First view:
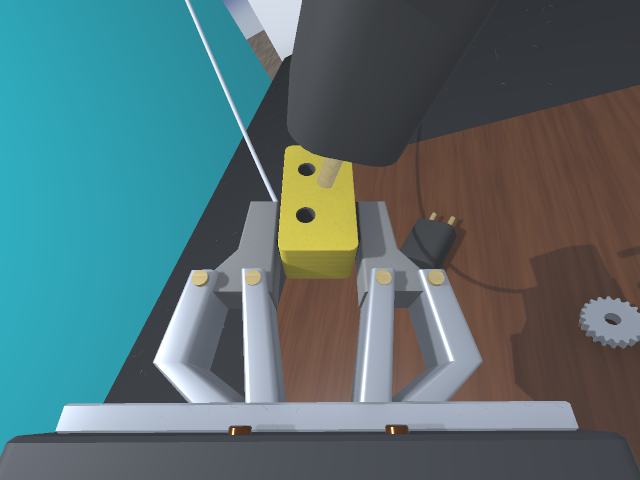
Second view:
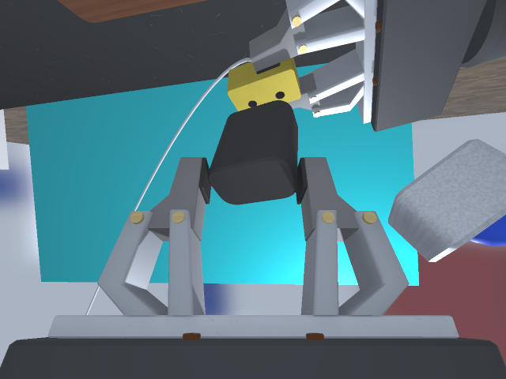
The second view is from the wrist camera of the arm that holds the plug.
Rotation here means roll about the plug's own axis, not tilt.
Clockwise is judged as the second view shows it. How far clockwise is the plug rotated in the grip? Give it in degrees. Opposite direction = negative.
-22
